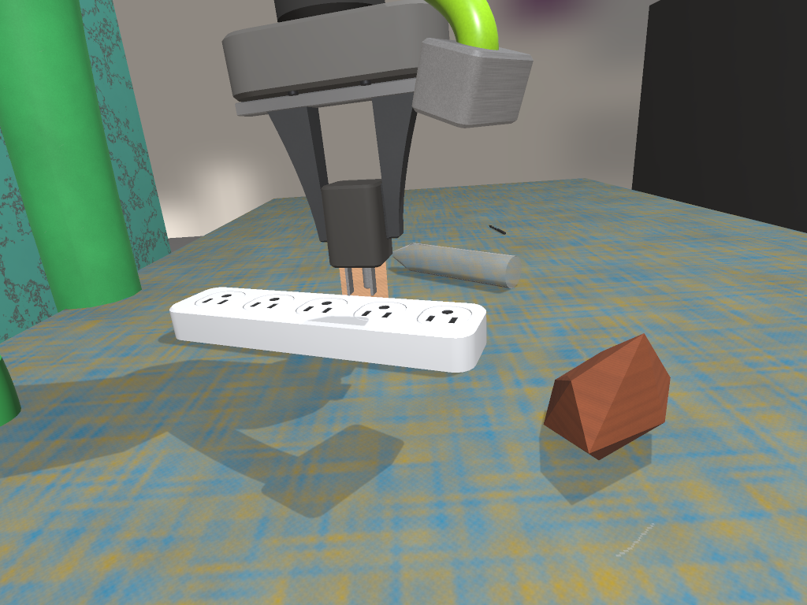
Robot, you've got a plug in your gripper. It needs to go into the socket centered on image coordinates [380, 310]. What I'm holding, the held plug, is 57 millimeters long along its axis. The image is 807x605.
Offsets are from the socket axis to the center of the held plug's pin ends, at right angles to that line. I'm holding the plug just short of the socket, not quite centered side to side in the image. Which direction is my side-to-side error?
Leftward.
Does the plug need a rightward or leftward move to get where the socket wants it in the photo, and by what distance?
Rightward, 7 mm
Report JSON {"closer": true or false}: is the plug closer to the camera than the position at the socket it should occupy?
{"closer": true}
